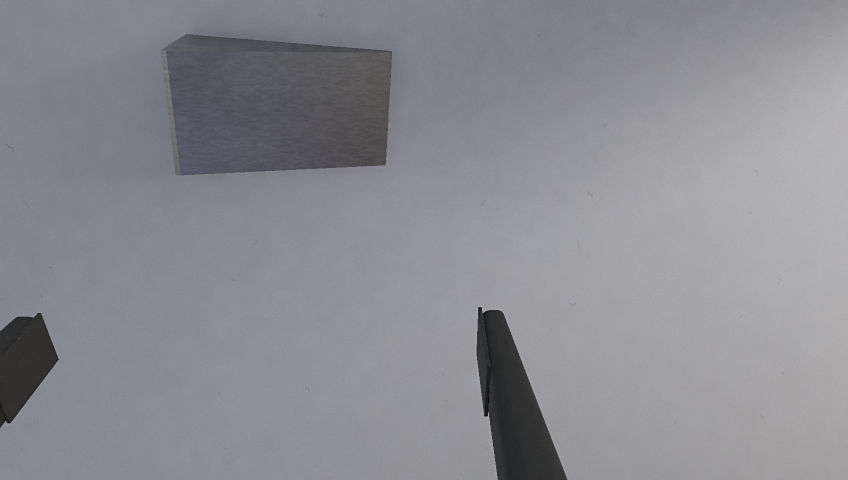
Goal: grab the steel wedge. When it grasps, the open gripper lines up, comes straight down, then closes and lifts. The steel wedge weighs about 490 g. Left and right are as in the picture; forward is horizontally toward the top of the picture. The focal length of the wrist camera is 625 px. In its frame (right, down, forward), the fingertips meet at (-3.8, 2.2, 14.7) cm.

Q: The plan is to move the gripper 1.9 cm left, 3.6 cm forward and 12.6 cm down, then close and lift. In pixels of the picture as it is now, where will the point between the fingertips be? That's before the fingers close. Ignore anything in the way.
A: (272, 52)

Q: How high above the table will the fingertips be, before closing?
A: 1.3 cm

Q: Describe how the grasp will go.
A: It slips out of the fingers as they lift.

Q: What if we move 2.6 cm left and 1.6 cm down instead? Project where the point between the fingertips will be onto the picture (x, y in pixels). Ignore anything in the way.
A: (174, 295)

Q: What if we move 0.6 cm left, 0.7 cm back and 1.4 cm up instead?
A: (228, 398)

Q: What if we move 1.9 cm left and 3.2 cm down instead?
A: (219, 262)

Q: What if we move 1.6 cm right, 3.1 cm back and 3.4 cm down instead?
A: (351, 344)
